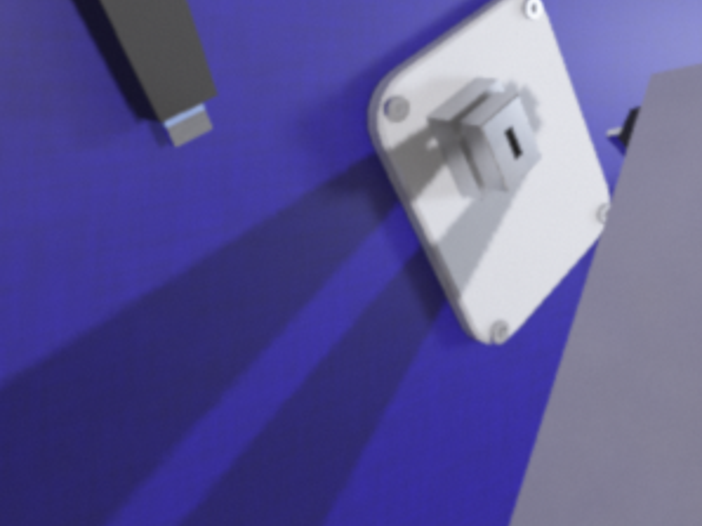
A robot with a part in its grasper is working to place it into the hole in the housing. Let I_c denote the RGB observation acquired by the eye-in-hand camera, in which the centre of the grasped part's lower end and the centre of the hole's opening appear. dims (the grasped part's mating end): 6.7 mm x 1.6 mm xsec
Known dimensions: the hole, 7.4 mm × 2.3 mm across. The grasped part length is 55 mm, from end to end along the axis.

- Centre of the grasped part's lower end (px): (615, 143)
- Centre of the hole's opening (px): (513, 142)
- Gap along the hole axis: 28.5 mm
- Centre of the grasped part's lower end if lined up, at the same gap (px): (614, 158)
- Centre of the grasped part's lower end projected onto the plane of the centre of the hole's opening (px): (515, 128)
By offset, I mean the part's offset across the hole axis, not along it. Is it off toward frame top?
Yes
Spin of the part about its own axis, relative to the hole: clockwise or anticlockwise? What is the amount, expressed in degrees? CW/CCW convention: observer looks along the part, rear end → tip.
Anticlockwise, 15°
